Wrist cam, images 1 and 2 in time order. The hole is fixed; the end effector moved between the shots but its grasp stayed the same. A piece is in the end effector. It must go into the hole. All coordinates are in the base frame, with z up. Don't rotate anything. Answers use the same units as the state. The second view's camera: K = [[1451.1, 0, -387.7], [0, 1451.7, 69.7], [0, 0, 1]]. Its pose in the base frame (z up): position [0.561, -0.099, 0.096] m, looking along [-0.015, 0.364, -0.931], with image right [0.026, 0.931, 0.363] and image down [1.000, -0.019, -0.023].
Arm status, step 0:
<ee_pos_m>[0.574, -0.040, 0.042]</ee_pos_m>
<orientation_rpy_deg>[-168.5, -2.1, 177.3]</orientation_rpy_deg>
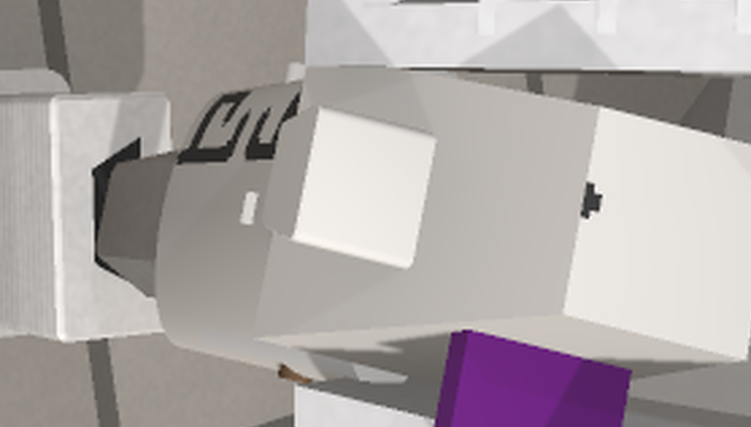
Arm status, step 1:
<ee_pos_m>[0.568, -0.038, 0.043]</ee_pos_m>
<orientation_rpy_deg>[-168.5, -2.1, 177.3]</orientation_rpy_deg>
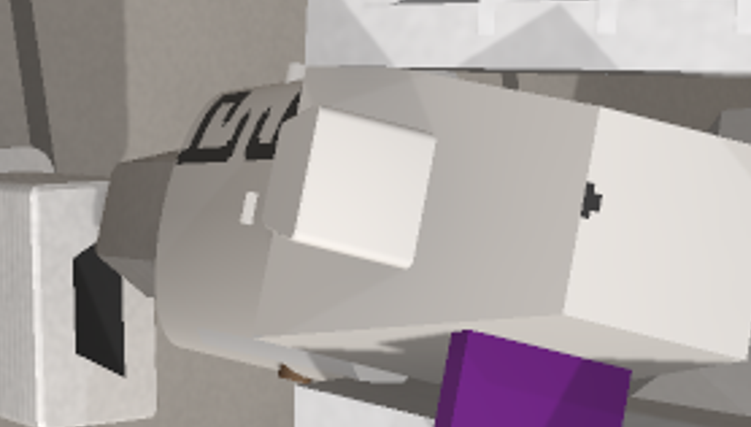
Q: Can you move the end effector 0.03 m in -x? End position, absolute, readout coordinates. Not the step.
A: [0.538, -0.038, 0.043]
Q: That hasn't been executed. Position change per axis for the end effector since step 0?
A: [-0.006, 0.002, 0.001]
